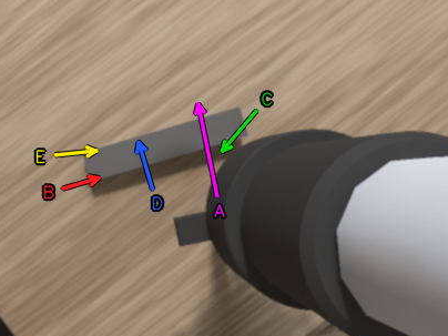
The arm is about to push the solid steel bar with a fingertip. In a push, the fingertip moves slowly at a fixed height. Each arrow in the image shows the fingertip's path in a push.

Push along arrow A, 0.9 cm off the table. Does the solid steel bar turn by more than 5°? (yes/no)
yes
